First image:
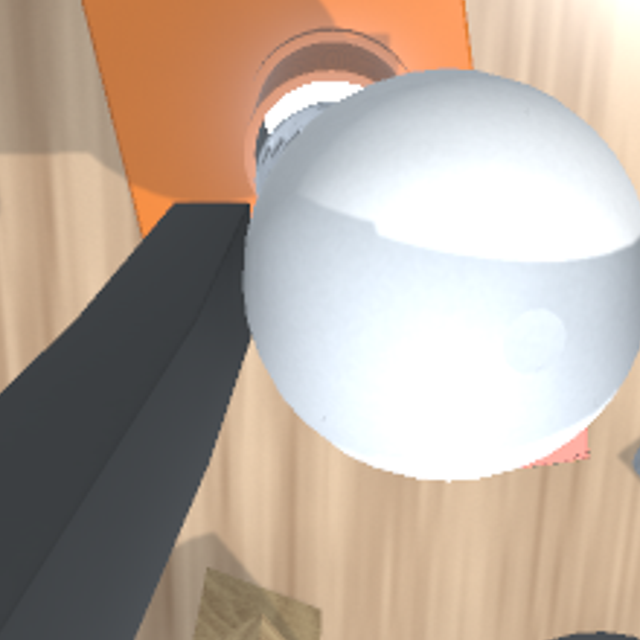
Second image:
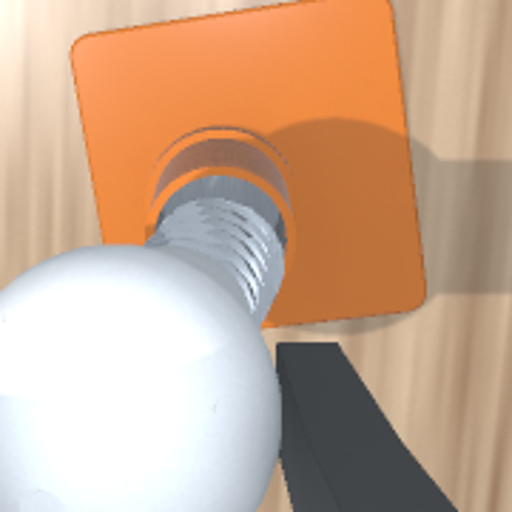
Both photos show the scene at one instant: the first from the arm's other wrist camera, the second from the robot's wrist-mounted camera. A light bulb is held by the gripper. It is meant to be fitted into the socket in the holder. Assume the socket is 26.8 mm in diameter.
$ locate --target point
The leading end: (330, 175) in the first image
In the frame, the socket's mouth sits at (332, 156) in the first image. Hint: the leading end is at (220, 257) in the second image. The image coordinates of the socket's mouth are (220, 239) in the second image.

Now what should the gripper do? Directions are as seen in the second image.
Swing the light bulb's rear end 15° to the right and 6° nearer to the camera, pivoting on its leading end. Then guide it straight in.
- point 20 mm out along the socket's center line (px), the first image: (330, 192)
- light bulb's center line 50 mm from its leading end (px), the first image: (433, 259)
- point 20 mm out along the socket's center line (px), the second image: (219, 272)
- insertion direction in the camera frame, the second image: [0.10, -0.18, 0.98]
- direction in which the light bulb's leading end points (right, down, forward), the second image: [0.35, -0.26, 0.90]
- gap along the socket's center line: 11.1 mm
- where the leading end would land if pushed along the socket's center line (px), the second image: (221, 239)
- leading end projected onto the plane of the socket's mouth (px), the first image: (331, 155)

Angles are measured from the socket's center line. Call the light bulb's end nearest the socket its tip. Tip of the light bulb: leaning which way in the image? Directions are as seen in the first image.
Left

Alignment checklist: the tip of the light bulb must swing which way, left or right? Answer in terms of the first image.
right
